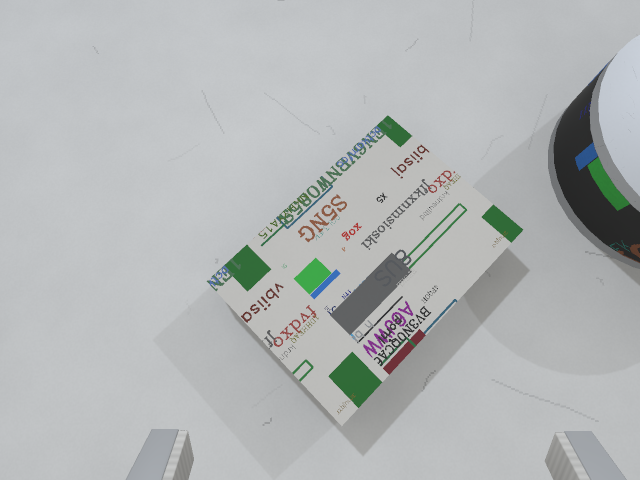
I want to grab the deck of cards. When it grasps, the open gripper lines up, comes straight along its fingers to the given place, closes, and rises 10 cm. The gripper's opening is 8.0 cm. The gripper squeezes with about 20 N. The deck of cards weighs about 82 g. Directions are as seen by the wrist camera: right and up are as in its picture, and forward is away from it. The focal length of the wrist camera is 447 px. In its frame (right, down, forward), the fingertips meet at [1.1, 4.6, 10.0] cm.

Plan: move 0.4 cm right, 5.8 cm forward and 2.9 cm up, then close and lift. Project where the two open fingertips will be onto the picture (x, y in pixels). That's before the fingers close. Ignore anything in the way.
[249, 286] and [475, 286]

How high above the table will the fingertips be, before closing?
0.9 cm

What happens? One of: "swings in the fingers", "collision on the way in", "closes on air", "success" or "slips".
collision on the way in
